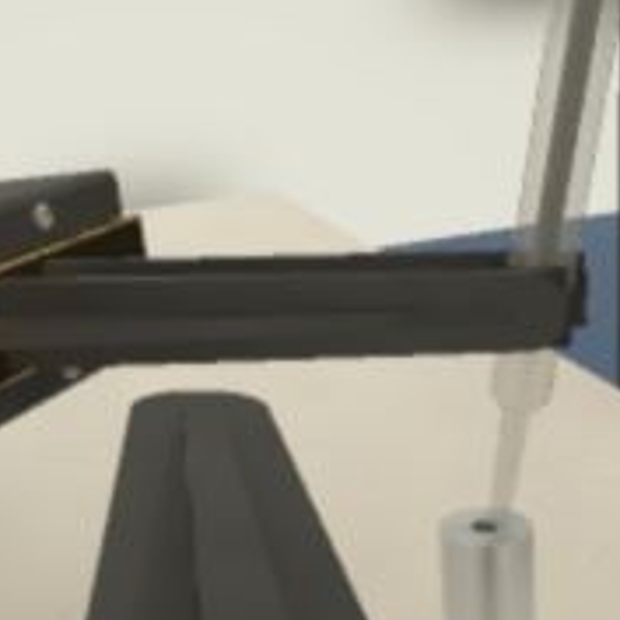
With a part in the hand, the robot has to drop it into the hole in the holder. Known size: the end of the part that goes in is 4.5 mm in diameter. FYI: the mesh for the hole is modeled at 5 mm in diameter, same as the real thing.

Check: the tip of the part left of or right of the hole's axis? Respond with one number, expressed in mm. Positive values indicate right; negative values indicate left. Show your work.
Lower end at (497, 522), hole at (485, 526)
Gap along the axis ≈ 0.5 mm
Pushed straight in, it lands at (497, 525)
Its miss has a component of 12.6 px right
Scale that way ≈ 6.09 px/mm
Offset = 12.6 / 6.09 = 2.1 mm
Final answer: 2.1
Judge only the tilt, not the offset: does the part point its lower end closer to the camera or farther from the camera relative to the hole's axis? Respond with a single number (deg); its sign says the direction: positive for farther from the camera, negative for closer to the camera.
6
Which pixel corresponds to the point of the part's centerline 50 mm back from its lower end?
(545, 241)
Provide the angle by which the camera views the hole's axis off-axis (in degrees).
65°
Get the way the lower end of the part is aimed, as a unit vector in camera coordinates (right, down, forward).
[-0.01, 0.89, 0.45]
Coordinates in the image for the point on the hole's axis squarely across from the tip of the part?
(485, 523)
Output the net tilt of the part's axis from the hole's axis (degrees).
11°
